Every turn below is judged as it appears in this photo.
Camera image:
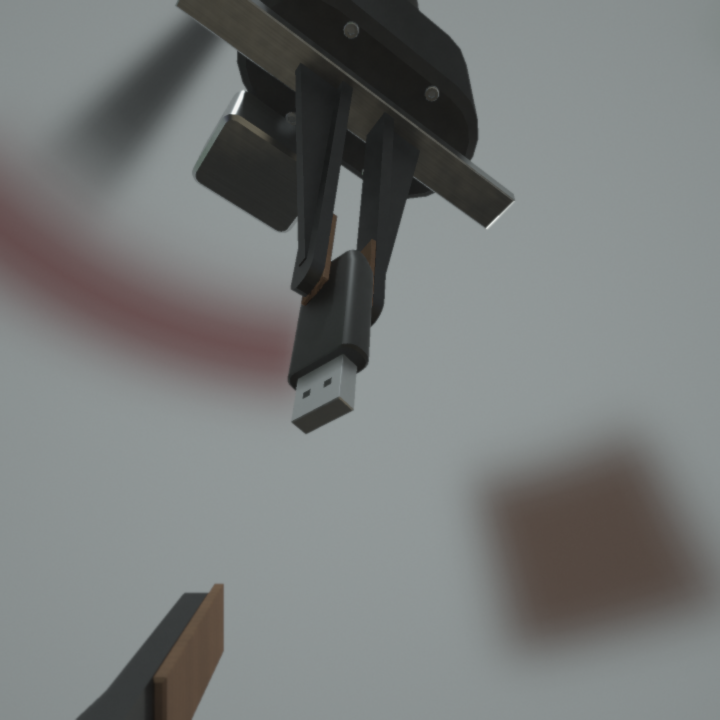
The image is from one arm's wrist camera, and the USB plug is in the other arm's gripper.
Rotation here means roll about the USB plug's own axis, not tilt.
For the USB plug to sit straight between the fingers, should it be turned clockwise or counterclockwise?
Counterclockwise
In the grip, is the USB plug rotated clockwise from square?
Yes
